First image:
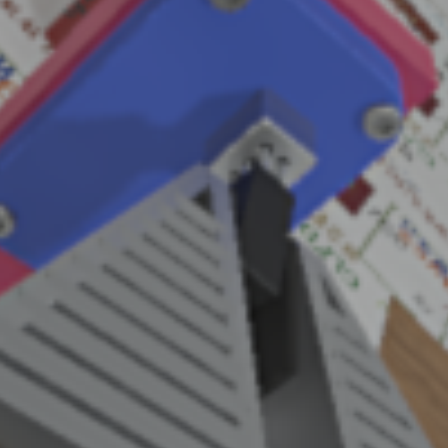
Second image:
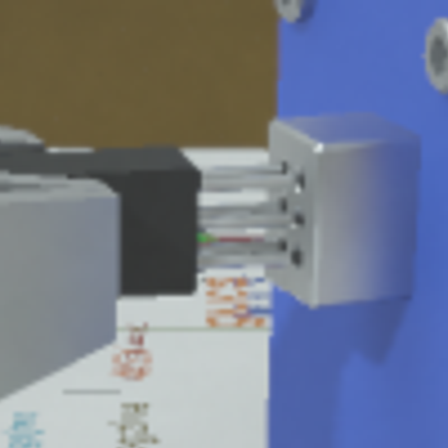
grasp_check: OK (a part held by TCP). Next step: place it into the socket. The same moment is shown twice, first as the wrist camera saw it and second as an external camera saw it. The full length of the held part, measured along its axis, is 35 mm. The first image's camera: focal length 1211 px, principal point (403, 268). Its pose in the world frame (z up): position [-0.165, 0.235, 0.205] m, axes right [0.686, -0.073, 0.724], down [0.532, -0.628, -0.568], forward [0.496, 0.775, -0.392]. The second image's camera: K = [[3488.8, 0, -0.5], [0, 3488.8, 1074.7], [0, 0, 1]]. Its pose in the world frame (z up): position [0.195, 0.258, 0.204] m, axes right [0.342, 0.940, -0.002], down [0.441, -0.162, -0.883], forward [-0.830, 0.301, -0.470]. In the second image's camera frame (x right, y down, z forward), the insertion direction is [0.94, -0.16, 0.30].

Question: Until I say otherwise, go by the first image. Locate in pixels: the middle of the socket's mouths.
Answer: (259, 170)
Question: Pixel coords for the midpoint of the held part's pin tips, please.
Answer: (257, 171)
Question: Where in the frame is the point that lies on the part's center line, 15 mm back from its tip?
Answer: (245, 221)
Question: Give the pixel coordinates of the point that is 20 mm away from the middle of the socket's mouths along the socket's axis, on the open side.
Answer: (256, 249)
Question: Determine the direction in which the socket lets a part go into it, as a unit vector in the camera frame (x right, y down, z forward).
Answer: [-0.07, -0.63, 0.77]
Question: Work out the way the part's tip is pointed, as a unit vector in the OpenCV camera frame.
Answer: [0.02, -0.55, 0.84]
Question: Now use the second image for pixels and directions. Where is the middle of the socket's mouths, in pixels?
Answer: (290, 214)
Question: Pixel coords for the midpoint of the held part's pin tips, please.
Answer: (284, 214)
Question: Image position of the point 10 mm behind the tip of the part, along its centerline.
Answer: (178, 220)
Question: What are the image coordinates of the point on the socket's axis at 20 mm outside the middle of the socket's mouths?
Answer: (85, 234)
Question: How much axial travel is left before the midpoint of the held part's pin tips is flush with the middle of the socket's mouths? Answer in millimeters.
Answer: 0 mm
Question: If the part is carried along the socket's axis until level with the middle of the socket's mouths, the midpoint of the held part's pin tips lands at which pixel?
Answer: (289, 213)
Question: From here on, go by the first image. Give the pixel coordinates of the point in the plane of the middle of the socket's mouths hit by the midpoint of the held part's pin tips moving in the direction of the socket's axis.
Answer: (258, 169)
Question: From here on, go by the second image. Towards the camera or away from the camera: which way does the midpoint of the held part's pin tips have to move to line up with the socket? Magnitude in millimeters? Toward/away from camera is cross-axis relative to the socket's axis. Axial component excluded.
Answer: 0 mm
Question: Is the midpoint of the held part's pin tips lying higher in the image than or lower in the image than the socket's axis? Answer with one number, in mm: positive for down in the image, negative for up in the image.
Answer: 0
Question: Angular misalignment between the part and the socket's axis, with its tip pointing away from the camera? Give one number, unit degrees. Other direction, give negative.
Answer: -8
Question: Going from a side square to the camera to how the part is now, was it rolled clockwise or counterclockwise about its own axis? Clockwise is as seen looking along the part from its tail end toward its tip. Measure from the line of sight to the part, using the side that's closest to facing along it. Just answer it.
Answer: Clockwise
